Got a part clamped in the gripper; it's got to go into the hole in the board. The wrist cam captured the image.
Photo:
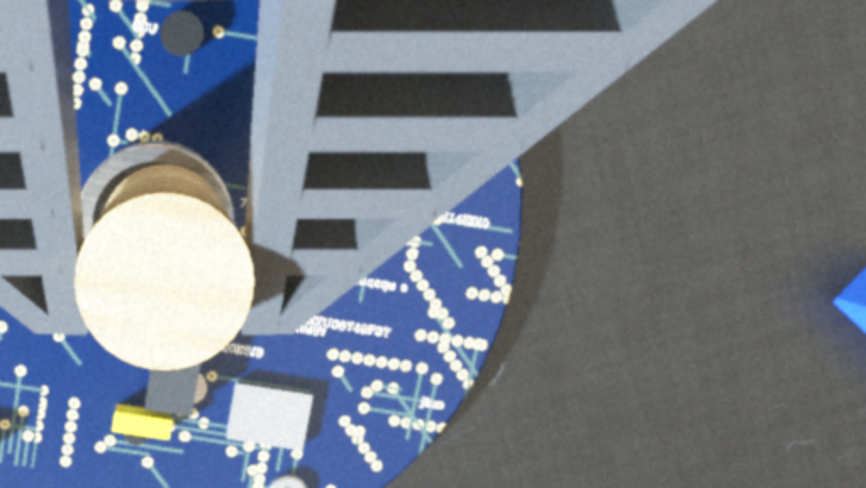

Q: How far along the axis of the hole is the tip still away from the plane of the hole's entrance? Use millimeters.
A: Can't tell exactly when looking along the axis: about 0 to 12 mm. A look from the side would settle it.
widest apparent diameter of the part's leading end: 121 px
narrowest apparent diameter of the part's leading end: 120 px
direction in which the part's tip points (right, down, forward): [0.00, -0.20, 0.98]
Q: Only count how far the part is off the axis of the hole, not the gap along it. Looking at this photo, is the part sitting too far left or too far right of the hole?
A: It's sitting too far right.
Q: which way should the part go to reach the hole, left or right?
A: left
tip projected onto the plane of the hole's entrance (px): [164, 224]
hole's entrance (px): [154, 224]
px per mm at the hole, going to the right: 7.8
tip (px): [164, 226]
